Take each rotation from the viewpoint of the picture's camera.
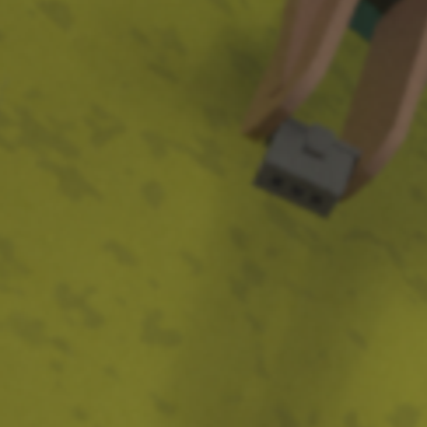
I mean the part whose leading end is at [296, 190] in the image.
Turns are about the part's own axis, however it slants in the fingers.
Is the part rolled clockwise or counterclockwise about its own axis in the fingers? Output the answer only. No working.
Counterclockwise
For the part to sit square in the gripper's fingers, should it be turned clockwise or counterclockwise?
Clockwise
